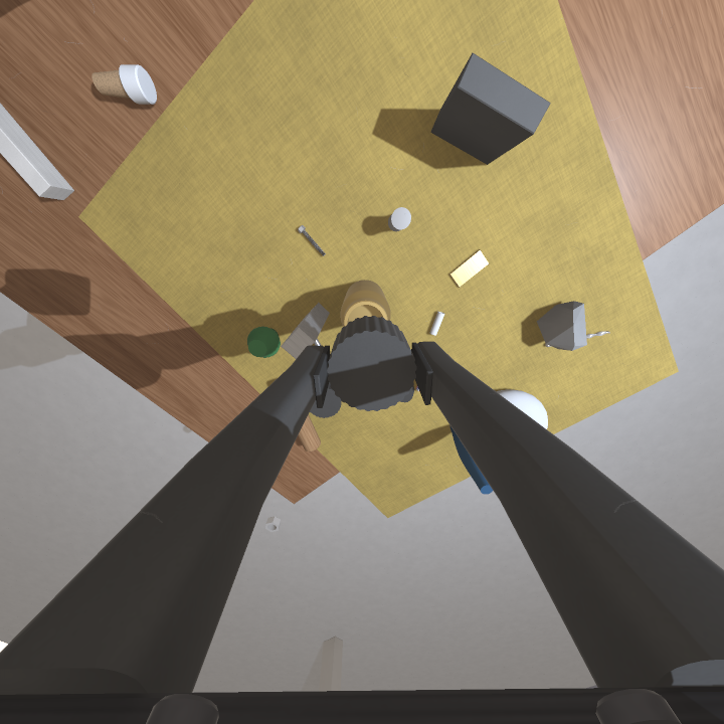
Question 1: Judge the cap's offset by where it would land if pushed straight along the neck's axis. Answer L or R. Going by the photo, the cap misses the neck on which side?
R

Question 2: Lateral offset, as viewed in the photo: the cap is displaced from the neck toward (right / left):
Right
